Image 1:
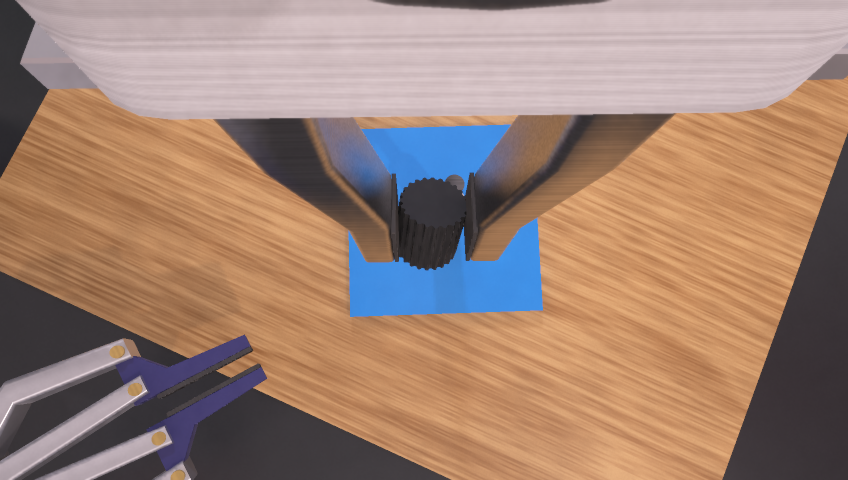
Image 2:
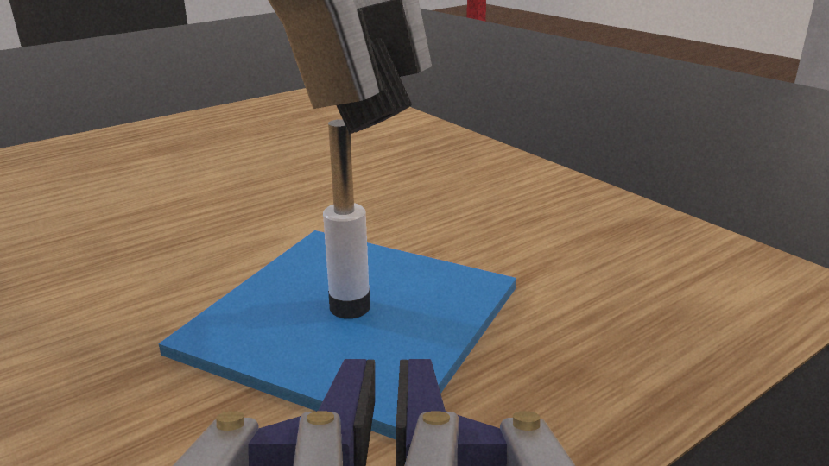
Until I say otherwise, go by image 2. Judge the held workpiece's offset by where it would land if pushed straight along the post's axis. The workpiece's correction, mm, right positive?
-13.1 mm
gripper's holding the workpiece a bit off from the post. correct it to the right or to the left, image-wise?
to the left
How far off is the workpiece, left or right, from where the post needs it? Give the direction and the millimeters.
13.1 mm right
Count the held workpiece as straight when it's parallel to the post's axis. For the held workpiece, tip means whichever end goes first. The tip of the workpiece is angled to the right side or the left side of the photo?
It is angled to the right side.
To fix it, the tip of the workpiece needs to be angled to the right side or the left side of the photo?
It needs to be angled to the left side.
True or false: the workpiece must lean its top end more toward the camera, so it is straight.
True
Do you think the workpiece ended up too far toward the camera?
Yes
